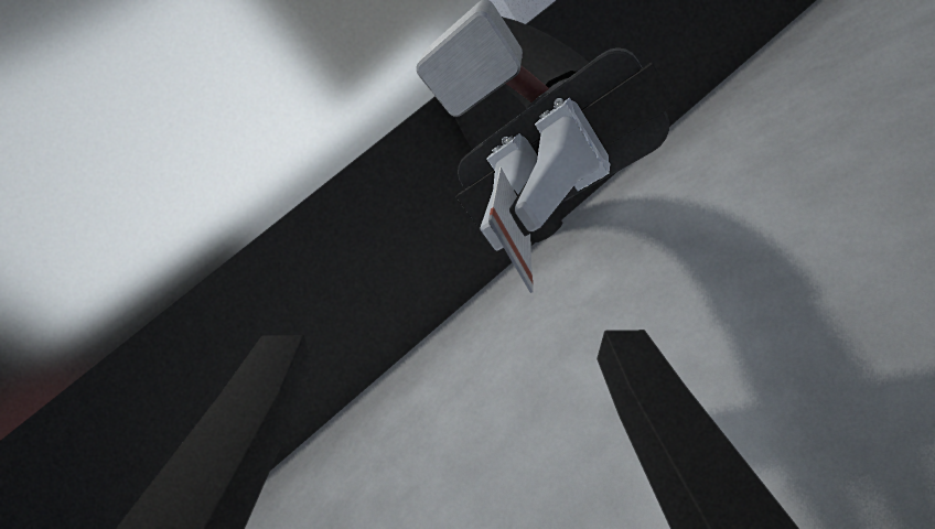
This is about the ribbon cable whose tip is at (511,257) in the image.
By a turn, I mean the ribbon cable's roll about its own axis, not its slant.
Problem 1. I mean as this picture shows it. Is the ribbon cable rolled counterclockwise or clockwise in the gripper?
Clockwise
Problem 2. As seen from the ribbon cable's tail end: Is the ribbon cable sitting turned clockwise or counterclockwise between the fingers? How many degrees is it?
Counterclockwise, 8°
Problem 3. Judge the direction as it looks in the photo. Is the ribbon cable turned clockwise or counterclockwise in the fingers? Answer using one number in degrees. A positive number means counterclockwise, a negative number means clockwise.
-8
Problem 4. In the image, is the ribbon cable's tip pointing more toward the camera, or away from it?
Toward
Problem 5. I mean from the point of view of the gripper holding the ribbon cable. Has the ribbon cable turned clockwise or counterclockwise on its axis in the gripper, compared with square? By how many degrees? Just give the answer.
Counterclockwise, 8°
